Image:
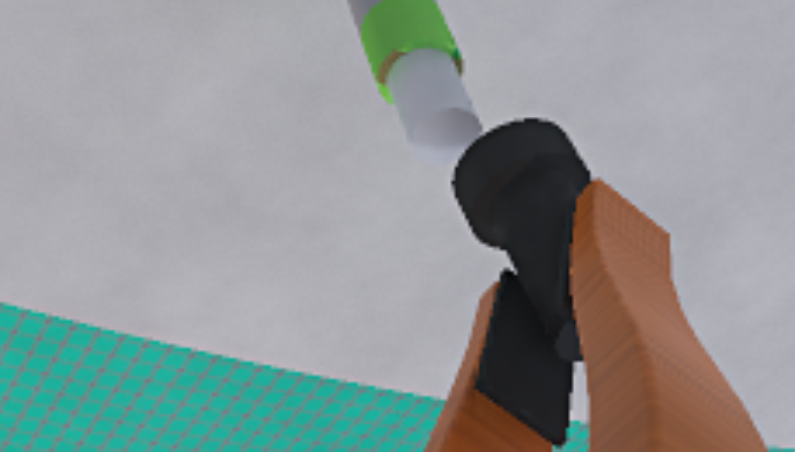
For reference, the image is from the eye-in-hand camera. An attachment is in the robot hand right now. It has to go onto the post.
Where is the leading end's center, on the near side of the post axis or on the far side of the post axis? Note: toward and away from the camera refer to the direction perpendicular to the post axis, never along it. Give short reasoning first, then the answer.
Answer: Leading end at [511, 167], post at [446, 137]
Gap along the axis ≈ 9.9 mm
Pushed straight on, it lands at [496, 133]
Its miss has a component of 17.1 px to the far side
Scale that way ≈ 3.59 px/mm
Offset = 17.1 / 3.59 = 4.8 mm
Answer: far side

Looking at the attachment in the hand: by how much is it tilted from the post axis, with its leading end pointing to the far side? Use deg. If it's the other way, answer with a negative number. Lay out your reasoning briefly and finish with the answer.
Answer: Leading end at [511, 167]
20 mm back along its center line: [552, 239]
If it were straight, that would be at [546, 241]
The difference has a component of 1.4 px to the far side
At about 3.44 px/mm, that's 1.4 / 3.44 = 0.4 mm
Its rear end leans asin(0.4 / 20) = 1° that way, so its leading end points to the near side
Answer: -1

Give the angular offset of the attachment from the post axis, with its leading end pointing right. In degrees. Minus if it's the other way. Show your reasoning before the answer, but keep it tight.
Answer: Leading end at [511, 167]
20 mm back along its center line: [552, 239]
If it were straight, that would be at [546, 241]
The difference has a component of 5.9 px right
At about 5.54 px/mm, that's 5.9 / 5.54 = 1.1 mm
Its rear end leans asin(1.1 / 20) = 3° that way, so its leading end points left
Answer: -3

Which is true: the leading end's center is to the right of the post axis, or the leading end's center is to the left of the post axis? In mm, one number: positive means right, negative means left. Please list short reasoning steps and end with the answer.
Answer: Leading end at [511, 167], post at [446, 137]
Gap along the axis ≈ 9.9 mm
Pushed straight on, it lands at [496, 133]
Its miss has a component of 47.2 px right
Scale that way ≈ 5.09 px/mm
Offset = 47.2 / 5.09 = 9.3 mm
Answer: 9.3

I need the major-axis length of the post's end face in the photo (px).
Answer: 74 px

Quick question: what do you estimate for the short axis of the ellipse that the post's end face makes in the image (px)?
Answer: 53 px

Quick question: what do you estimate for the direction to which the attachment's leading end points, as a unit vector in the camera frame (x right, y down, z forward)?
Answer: [-0.37, -0.58, 0.73]

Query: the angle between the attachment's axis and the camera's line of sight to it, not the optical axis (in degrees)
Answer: 49°

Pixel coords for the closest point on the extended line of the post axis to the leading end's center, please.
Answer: [460, 171]
